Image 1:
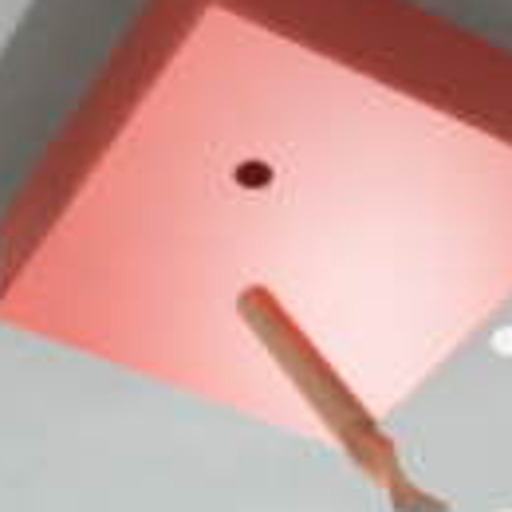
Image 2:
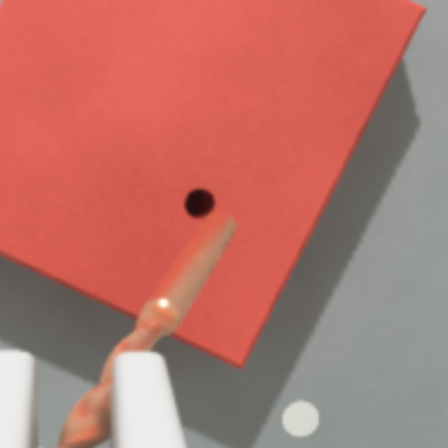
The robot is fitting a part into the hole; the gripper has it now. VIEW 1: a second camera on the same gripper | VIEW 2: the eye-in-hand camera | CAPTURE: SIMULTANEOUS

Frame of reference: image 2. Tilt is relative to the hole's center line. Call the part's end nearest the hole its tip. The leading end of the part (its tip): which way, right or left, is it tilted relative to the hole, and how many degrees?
Right, 21°
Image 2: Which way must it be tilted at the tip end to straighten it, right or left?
left
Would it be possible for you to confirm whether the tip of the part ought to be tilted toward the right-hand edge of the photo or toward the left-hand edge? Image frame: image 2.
It ought to be tilted toward the left-hand edge.
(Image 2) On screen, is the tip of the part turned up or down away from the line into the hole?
up
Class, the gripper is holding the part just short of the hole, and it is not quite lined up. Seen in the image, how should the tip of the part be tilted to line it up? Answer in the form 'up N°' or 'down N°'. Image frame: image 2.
down 17°
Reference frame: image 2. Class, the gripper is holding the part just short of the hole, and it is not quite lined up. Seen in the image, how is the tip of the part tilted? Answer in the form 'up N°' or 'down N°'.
up 17°
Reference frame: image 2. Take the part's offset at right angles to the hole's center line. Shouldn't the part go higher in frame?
Yes
